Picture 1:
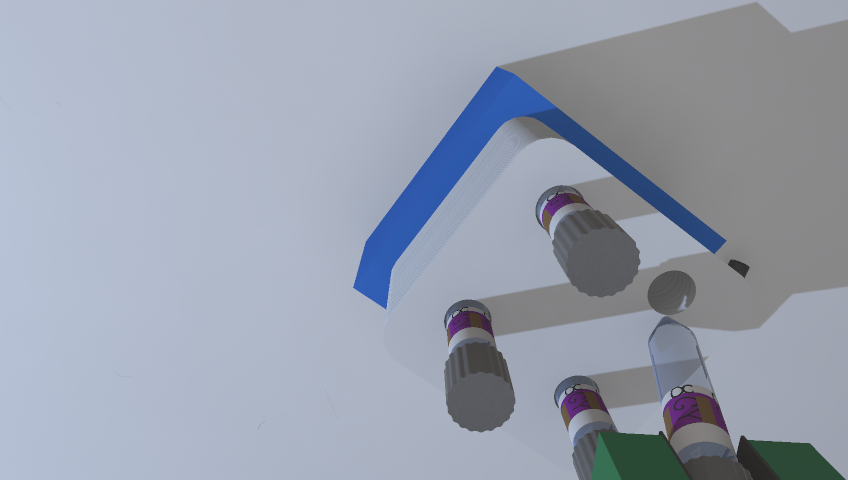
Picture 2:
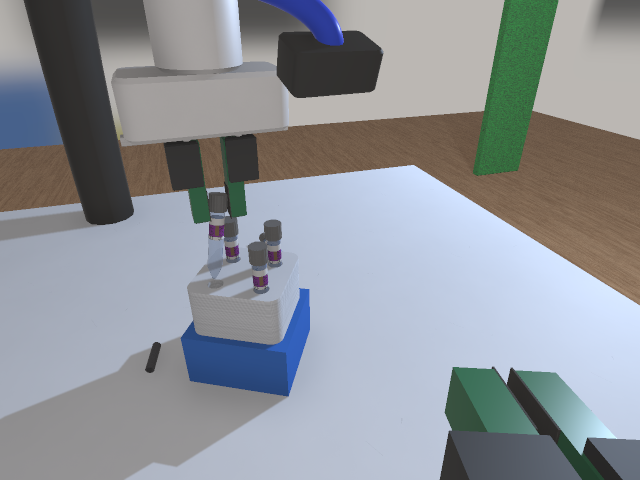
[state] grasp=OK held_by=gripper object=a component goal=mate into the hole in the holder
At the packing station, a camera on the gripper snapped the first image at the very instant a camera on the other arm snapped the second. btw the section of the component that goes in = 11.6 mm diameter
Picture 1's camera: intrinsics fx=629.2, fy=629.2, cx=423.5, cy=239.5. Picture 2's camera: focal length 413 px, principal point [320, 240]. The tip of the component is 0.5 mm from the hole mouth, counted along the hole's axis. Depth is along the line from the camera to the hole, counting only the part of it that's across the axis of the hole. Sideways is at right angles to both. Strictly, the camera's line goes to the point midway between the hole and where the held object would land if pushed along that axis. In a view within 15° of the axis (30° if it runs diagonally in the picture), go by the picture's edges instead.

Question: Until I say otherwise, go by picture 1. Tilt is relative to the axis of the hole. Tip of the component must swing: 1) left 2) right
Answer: 1
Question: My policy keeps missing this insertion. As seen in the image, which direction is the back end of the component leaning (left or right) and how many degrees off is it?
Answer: Left, 13 degrees
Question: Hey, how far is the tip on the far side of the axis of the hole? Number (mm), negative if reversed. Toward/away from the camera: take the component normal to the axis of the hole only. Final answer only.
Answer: 5.2
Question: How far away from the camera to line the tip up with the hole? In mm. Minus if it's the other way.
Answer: -5.2
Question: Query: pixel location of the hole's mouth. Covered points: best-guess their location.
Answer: [671, 293]
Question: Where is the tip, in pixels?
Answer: [666, 320]
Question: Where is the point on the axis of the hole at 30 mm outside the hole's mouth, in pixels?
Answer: [723, 346]
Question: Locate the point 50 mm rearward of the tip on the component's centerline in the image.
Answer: [703, 456]
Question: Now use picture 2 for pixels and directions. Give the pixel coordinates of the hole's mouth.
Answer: [215, 284]
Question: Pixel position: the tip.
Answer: [214, 278]
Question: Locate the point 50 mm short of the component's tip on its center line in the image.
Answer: [217, 219]
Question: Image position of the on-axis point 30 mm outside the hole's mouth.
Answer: [210, 251]
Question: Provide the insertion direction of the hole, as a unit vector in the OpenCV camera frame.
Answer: [0.00, 0.88, 0.48]
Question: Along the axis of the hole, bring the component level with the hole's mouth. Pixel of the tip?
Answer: [214, 278]
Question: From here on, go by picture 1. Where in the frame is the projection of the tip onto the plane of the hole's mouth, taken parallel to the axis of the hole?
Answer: [665, 320]
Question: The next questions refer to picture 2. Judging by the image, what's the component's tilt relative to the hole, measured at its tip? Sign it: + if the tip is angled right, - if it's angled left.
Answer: -10°
